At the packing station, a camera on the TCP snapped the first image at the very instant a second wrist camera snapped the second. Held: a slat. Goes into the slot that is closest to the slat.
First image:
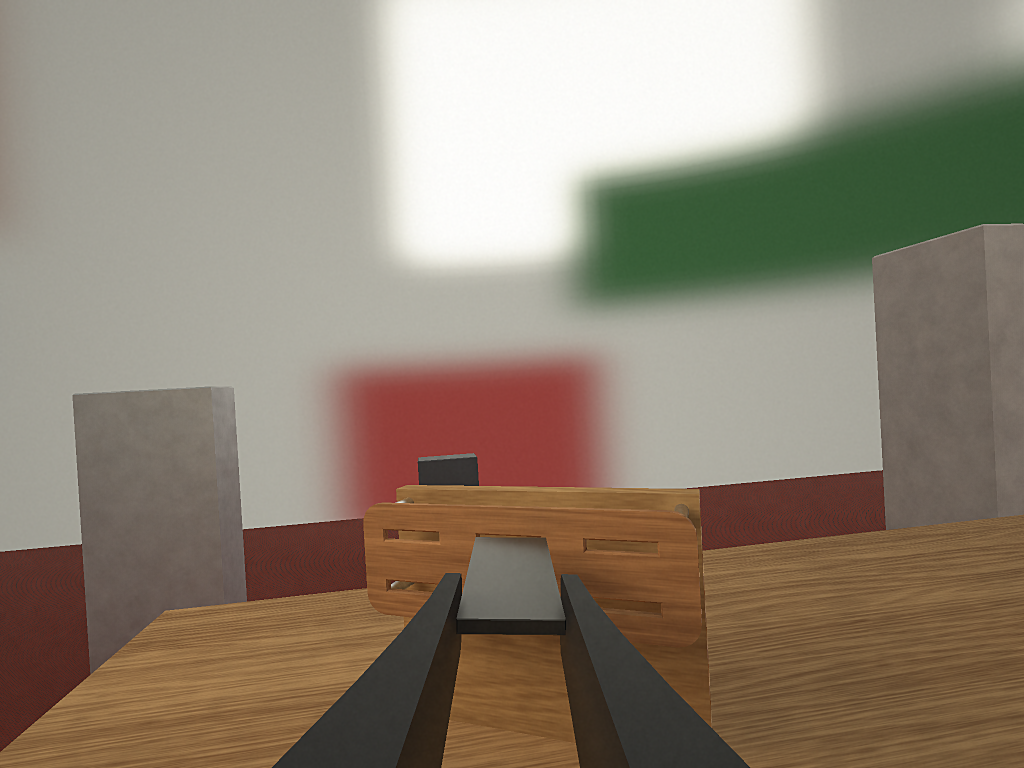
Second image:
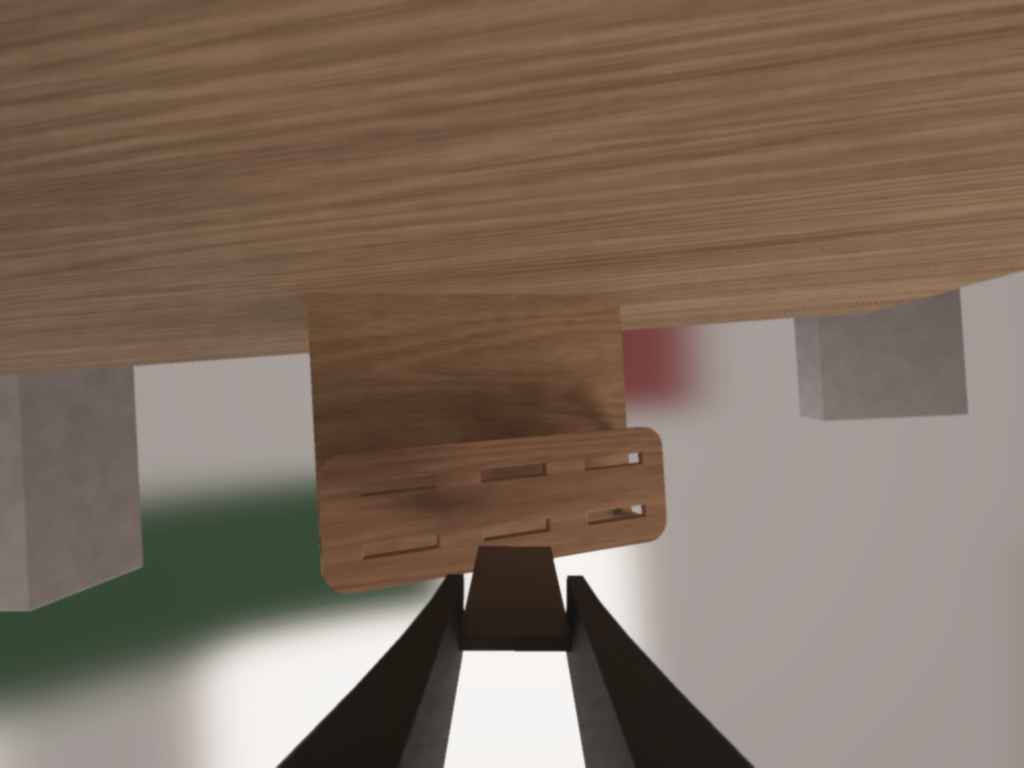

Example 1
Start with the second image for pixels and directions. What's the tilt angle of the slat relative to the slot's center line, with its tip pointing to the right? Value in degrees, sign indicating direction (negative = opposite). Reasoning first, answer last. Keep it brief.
Tip at (514, 551)
50 mm back along its center line: (514, 619)
If it were straight, that would be at (591, 606)
The difference has a component of 71.3 px to the left
At about 4.13 px/mm, that's 71.3 / 4.13 = 17.3 mm
Its tail end leans asin(17.3 / 50) = 20° that way, so its tip points to the right
Final answer: 20
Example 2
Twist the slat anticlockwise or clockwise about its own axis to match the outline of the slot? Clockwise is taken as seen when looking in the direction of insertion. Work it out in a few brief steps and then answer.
Across its tip, its midline runs from (478, 550) to (550, 551)
Matched to the slot, that would run from (478, 553) to (550, 549)
So it's rolled about 4° clockwise
Final answer: Anticlockwise
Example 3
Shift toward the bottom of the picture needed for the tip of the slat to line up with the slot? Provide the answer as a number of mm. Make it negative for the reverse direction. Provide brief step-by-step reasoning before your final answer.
Tip at (514, 551), slot at (517, 529)
Gap along the axis ≈ 11.9 mm
Pushed straight in, it lands at (502, 542)
Its miss has a component of 11.9 px toward the bottom of the picture
Scale that way ≈ 3.03 px/mm
Offset = 11.9 / 3.03 = 3.9 mm
Final answer: -3.9
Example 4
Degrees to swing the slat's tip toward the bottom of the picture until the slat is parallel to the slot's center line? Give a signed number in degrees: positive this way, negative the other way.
2
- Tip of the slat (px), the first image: (510, 542)
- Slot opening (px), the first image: (508, 541)
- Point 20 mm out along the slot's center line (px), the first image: (485, 560)
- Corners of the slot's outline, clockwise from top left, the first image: (477, 534), (539, 537), (540, 548), (477, 545)
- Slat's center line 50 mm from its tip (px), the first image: (510, 604)
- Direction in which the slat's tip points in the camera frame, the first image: [0.00, 0.00, 1.00]
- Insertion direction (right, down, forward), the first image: [0.35, -0.03, 0.94]
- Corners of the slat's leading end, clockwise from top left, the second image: (478, 545), (550, 546), (550, 556), (478, 556)
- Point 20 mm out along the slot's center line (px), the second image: (540, 543)
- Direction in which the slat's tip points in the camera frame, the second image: [0.00, 0.00, 1.00]
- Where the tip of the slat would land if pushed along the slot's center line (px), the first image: (522, 532)
